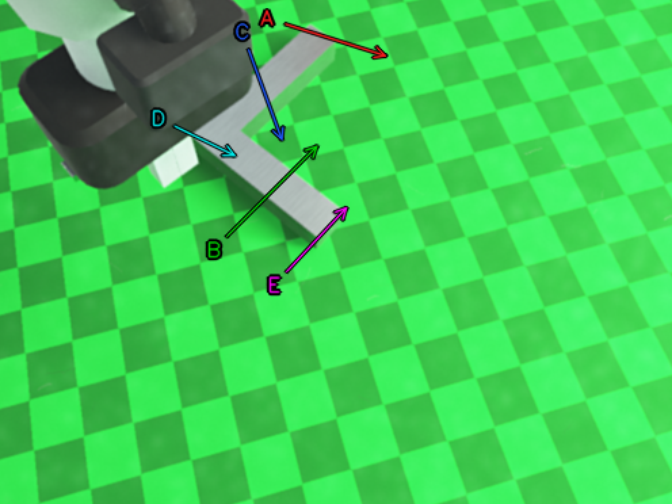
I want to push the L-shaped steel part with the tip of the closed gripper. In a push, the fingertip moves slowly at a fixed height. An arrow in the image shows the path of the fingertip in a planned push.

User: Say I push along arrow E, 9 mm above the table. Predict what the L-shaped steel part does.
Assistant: It slides, and turns counterclockwise by about 25° (seen from above).
